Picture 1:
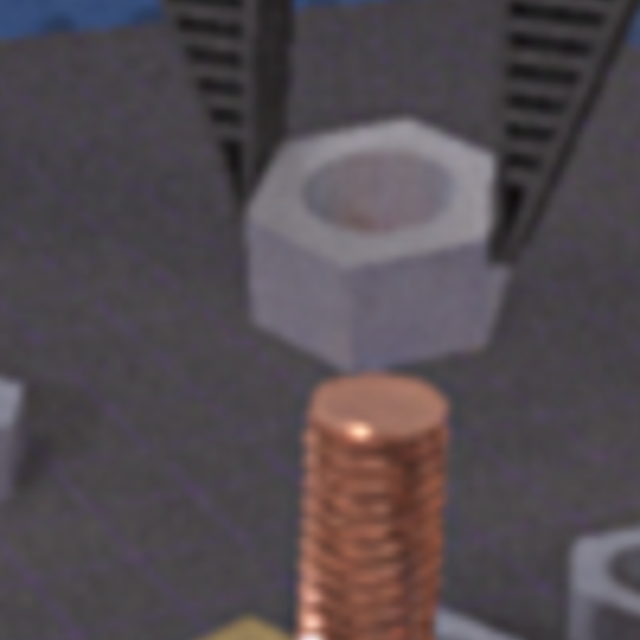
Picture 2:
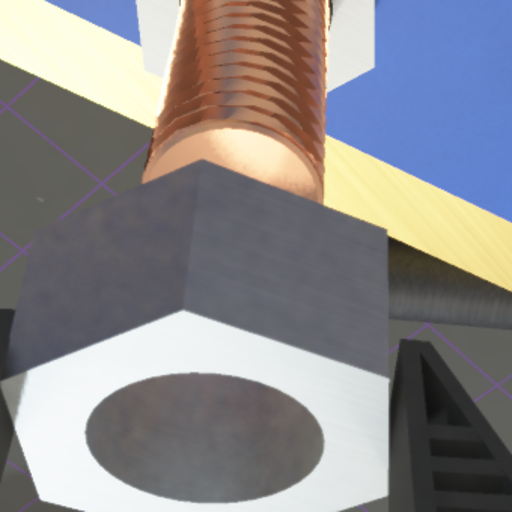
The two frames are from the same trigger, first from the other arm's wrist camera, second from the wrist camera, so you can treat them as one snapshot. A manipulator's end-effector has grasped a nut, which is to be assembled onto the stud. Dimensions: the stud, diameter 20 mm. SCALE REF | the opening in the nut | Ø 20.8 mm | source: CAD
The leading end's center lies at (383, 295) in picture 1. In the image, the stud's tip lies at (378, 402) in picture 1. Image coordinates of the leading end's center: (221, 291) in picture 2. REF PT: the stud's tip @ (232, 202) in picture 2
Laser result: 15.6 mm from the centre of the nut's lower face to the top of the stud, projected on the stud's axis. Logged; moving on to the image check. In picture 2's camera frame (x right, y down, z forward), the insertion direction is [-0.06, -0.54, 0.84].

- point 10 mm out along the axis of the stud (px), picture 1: (381, 334)
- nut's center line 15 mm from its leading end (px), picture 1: (380, 202)
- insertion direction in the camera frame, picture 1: [-0.05, 0.98, 0.20]
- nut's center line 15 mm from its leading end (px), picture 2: (207, 423)
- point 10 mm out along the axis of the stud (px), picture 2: (225, 257)
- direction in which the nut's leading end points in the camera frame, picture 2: [-0.03, -0.73, 0.69]
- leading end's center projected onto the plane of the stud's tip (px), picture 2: (232, 203)
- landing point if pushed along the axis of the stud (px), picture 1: (378, 402)

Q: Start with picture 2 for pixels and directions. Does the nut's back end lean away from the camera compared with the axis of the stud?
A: yes

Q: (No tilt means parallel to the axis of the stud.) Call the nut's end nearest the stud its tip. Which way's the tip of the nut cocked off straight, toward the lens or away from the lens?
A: Toward
